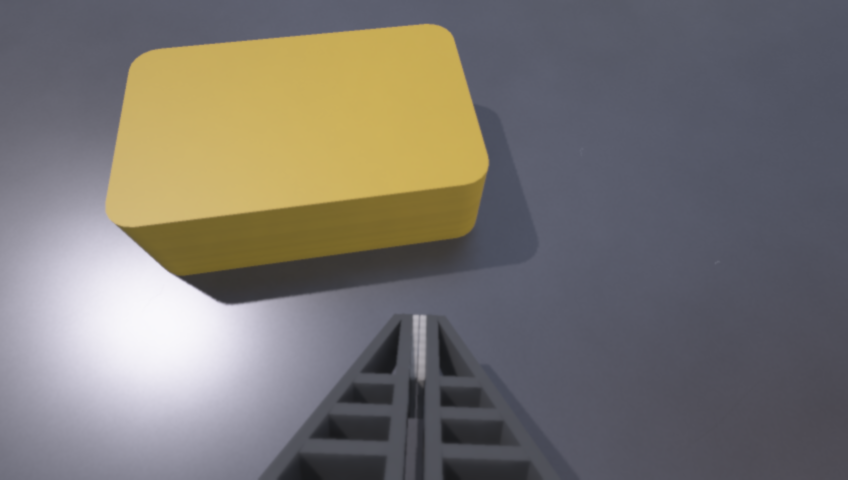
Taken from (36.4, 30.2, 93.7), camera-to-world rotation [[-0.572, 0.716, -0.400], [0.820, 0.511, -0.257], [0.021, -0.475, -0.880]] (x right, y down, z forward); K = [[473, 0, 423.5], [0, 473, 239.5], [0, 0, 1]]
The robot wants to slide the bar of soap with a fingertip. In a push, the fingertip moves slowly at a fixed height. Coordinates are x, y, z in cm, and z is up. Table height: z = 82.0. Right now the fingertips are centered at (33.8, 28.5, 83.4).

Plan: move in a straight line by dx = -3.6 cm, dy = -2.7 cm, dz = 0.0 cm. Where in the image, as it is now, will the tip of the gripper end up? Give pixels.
(412, 170)

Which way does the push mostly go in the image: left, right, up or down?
up

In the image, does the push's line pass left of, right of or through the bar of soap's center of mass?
Right of it

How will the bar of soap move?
It slides, and turns counterclockwise by about 15° (seen from above).
